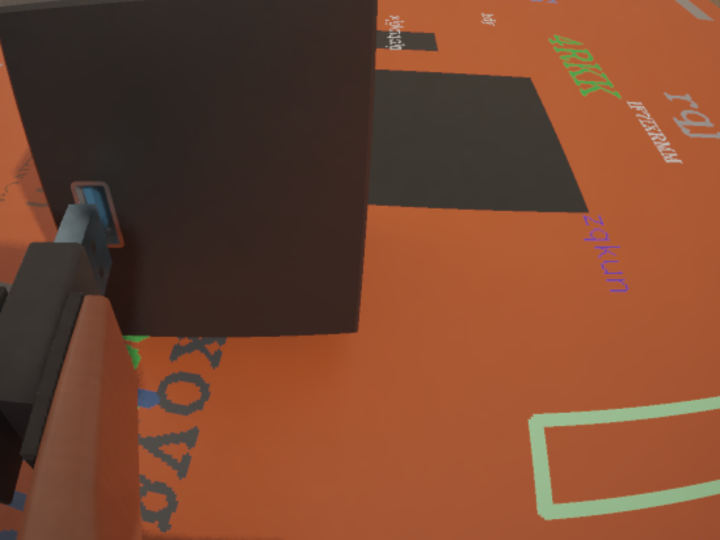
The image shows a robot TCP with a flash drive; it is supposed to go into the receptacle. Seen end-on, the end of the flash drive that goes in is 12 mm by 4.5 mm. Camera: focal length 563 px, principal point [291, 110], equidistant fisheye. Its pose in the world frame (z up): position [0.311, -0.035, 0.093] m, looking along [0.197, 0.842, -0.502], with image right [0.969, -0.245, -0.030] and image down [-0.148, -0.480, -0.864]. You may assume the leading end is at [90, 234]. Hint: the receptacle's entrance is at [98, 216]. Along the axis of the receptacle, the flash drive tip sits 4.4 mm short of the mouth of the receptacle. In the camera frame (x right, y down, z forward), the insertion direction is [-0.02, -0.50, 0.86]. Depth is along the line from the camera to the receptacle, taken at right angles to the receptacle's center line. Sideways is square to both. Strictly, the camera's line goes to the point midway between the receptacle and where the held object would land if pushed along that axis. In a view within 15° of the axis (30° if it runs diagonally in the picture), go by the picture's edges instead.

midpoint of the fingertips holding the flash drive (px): [58, 333]
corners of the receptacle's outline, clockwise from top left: [74, 185], [103, 185], [120, 244], [93, 244]
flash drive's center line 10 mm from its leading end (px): [76, 280]
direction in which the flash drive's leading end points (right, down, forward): [-0.07, -0.47, 0.88]
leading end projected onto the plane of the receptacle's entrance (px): [97, 215]
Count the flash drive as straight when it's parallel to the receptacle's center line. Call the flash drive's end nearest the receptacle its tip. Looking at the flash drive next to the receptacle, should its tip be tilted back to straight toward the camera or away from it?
Its tip should be tilted back toward the camera.
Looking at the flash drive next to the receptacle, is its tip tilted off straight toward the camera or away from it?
Its tip is tilted off away from the camera.
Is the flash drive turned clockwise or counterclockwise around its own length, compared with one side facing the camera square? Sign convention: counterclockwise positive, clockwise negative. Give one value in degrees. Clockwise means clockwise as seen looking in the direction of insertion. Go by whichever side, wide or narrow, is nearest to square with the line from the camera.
26.3
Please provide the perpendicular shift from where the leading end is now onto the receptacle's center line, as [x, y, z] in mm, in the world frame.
[0.0, 0.0, -0.1]
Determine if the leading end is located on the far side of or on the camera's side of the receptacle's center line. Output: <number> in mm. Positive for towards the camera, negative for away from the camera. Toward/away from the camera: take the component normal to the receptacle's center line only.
0
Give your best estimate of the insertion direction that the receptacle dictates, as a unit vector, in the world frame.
[0.22, 0.97, 0.00]
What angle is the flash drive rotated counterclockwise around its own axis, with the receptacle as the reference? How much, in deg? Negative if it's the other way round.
-1.1
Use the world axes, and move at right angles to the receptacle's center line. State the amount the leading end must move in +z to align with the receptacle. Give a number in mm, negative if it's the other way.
0
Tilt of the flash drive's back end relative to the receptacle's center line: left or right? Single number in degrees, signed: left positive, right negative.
-1.5
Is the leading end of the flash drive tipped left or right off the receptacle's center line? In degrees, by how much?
left, 1.5°
